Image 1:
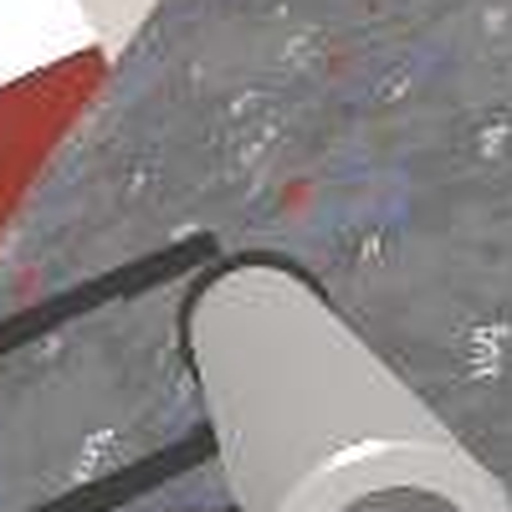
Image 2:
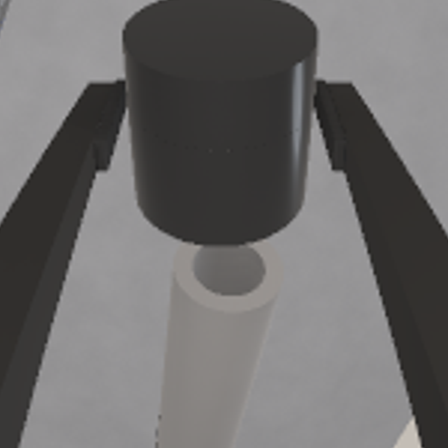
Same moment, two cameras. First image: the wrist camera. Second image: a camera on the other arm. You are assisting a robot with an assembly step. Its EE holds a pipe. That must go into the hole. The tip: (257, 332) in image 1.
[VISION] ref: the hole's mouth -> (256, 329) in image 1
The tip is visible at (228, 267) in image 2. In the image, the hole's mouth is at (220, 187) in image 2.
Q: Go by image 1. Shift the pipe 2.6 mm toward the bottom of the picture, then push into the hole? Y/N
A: No. Tilt the pipe's tail end 6° left and 4° toward the top of the picture, pivoting on its tip. Then make that move, and push it straight in.

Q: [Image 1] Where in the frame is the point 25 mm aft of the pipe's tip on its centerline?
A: (271, 356)

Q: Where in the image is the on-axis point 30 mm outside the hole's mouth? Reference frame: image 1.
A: (254, 347)

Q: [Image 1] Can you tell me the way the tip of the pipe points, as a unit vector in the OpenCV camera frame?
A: [-0.20, -0.32, 0.92]

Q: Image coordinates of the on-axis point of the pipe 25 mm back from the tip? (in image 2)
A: (218, 324)

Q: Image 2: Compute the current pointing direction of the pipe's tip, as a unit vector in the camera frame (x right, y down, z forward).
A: [0.11, -0.82, -0.56]

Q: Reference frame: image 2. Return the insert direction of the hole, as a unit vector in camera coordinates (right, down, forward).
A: [0.00, -0.87, -0.50]

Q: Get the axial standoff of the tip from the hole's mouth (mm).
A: 26.8 mm

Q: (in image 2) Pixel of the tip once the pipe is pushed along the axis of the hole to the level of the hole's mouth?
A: (229, 182)

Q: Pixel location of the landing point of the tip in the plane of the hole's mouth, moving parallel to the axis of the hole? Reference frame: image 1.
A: (258, 318)

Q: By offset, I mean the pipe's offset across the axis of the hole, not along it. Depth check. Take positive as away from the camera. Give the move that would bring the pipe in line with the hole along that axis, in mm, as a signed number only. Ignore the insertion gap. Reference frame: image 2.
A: -1.7
